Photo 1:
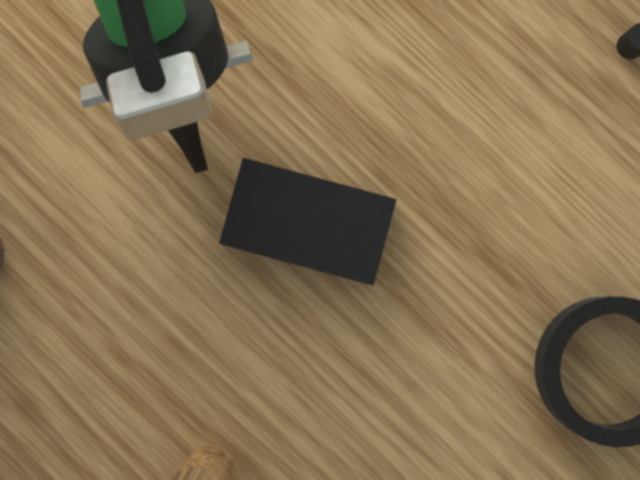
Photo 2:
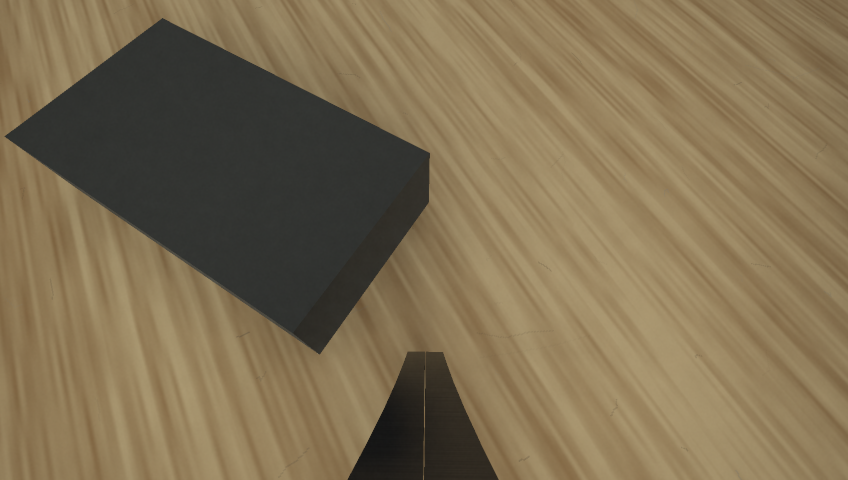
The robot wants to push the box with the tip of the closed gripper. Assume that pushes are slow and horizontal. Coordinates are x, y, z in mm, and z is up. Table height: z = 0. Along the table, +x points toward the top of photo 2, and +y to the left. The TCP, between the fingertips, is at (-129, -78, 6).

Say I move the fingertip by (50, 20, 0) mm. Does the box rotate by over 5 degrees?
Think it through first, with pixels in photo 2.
The push goes from (425, 372) to (362, 209).
In photo 2, it goes mostly up.
The center of mass is at (234, 172). Projected to the push's height, it's at (244, 186).
The push's line passes right of the center of mass.
Pushing up, right of the center of mass, turns it counterclockwise.
Answer: Yes

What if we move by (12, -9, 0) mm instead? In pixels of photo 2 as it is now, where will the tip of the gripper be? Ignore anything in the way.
(458, 327)

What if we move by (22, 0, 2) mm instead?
(425, 290)

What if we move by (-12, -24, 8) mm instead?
(526, 419)
